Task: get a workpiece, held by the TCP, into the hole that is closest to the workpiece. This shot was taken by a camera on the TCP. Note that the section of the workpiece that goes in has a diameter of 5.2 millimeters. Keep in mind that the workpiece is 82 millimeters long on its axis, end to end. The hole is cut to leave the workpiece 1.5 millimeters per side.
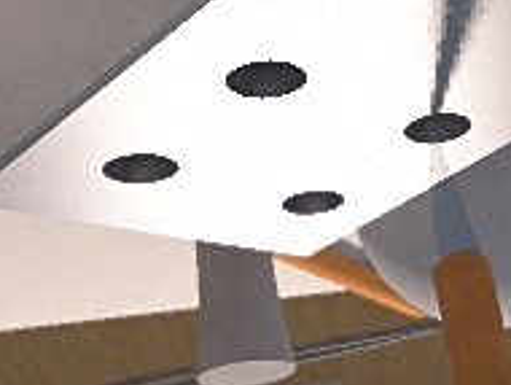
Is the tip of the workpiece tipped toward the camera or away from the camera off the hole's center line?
Away
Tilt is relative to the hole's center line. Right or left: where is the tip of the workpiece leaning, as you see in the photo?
left
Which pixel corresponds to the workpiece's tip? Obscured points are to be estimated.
(433, 139)
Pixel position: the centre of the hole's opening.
(437, 128)
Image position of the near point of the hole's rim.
(435, 113)
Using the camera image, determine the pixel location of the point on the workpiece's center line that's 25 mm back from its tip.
(476, 338)
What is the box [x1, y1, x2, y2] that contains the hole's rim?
[402, 112, 471, 144]
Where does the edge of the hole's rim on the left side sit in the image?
(402, 134)
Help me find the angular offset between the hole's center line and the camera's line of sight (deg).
64°
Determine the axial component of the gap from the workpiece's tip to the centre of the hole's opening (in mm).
1.3 mm
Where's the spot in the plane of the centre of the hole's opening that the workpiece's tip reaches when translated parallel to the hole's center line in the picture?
(431, 130)
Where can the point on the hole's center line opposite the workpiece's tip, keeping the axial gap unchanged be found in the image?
(439, 138)
